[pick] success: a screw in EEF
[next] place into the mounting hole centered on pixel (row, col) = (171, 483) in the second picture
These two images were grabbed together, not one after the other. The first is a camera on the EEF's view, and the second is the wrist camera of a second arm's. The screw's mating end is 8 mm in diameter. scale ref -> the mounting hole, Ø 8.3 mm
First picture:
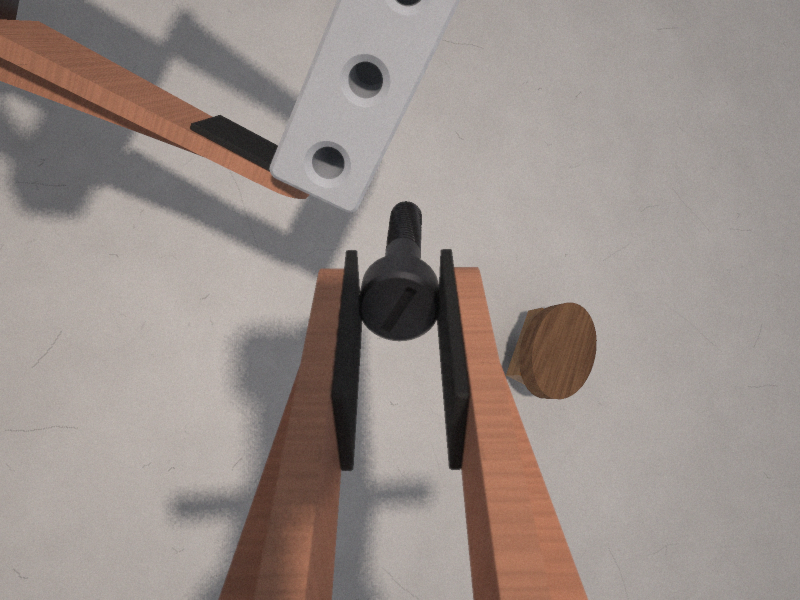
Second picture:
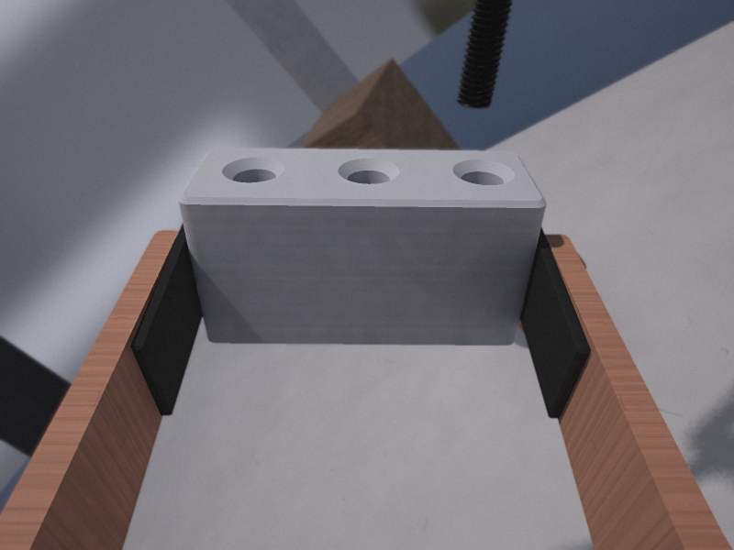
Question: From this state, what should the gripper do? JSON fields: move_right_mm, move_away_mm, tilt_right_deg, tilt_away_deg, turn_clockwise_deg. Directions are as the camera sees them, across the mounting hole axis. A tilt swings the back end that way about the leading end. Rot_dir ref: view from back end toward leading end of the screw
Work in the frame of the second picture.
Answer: {"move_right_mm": 3.9, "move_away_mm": -22.3, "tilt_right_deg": -4, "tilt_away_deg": -1, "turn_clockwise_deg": 0}
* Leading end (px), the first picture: [406, 215]
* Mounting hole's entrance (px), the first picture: [327, 164]
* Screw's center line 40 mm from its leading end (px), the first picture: [399, 296]
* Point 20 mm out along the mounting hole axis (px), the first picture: [316, 188]
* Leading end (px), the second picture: [473, 103]
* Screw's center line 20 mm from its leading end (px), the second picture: [493, 3]
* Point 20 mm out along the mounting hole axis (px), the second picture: [499, 63]
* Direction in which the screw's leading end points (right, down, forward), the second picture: [-0.08, 0.81, 0.58]
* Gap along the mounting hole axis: 6.1 mm
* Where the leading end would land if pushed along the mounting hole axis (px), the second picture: [469, 130]
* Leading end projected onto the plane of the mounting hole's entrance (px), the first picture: [406, 207]
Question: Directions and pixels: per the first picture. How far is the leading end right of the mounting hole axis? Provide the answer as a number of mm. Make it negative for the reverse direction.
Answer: 21.7
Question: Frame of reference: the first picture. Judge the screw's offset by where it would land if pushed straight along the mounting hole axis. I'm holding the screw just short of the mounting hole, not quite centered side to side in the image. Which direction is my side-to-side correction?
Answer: Leftward.
